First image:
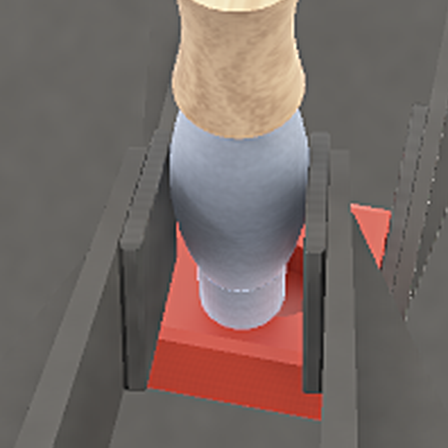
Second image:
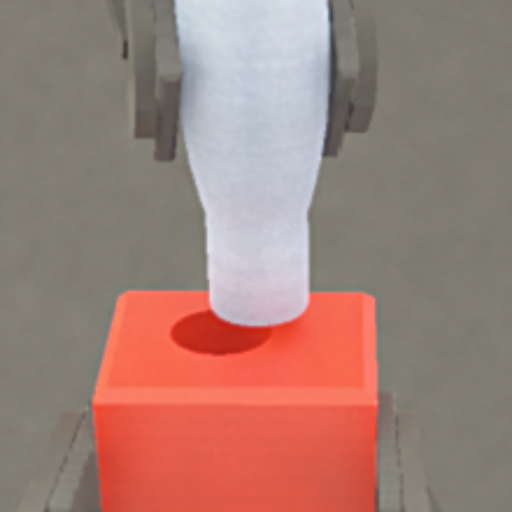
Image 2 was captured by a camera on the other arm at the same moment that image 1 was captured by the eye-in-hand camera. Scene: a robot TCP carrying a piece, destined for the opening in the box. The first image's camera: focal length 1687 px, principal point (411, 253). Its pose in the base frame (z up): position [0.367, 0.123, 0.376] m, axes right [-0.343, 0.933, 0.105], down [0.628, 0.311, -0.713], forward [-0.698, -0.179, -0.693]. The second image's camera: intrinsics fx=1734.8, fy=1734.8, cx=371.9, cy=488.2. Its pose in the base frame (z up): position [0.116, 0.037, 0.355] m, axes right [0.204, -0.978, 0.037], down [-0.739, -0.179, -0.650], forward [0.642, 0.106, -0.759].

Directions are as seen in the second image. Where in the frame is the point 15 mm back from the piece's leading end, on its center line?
(255, 163)
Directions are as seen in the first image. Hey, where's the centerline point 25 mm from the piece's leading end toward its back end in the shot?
(240, 184)
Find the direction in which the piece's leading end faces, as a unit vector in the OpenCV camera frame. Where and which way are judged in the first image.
[-0.08, 0.47, 0.88]
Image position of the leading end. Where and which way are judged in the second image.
(259, 304)
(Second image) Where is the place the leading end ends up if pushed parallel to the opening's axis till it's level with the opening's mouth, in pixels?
(259, 316)
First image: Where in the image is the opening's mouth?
(279, 278)
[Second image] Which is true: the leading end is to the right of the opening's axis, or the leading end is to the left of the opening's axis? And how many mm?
3.9 mm right
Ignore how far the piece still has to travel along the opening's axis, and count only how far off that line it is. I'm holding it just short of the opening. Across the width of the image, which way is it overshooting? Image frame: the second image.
To the right.
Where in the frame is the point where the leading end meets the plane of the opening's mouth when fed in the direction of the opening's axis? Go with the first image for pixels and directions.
(242, 297)
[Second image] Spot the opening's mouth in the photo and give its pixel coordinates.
(221, 331)
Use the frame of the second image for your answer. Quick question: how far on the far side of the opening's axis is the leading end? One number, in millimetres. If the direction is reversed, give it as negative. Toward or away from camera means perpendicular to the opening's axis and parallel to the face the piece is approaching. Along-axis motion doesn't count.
3.1
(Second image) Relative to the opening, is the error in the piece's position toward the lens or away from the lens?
Away from the lens
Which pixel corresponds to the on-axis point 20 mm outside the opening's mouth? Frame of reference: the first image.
(281, 192)
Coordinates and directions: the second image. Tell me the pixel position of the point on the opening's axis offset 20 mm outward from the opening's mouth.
(213, 140)
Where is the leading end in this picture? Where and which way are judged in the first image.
(242, 292)
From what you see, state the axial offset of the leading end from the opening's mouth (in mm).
1.3
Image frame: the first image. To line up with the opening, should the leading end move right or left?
right
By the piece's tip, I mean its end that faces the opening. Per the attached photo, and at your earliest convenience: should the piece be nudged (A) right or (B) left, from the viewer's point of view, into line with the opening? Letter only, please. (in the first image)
A
